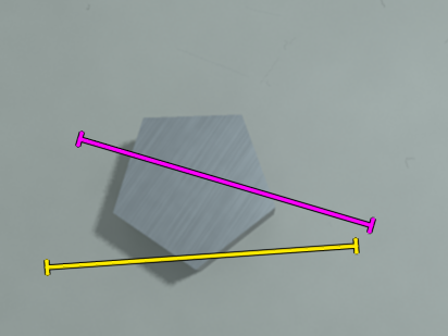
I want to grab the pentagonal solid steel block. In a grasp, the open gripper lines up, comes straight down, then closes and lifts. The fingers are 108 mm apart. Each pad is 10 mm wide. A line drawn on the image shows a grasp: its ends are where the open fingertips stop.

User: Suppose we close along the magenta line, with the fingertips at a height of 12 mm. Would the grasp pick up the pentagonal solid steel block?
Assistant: Yes
